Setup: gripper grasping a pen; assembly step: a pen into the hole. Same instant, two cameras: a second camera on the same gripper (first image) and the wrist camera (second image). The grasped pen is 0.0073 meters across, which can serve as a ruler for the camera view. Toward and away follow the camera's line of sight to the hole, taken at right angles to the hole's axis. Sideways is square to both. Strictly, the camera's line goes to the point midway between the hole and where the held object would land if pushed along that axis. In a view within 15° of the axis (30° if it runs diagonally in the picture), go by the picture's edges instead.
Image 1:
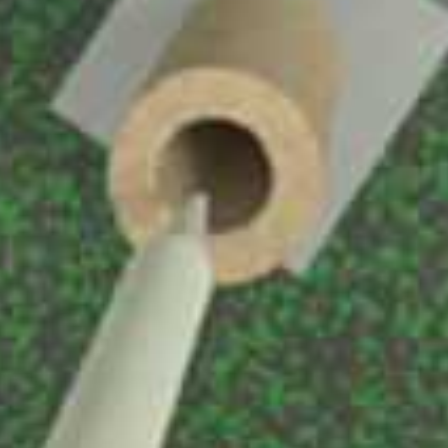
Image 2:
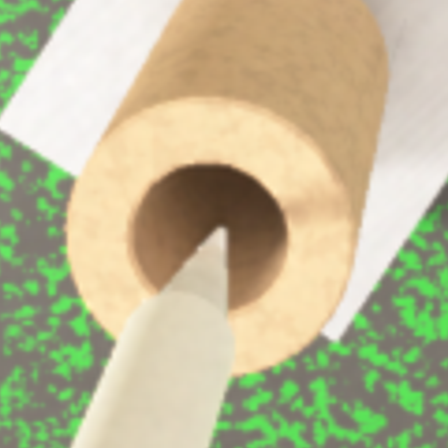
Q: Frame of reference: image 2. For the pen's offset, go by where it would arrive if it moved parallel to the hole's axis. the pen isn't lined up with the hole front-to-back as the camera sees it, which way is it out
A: forward, toward the camera
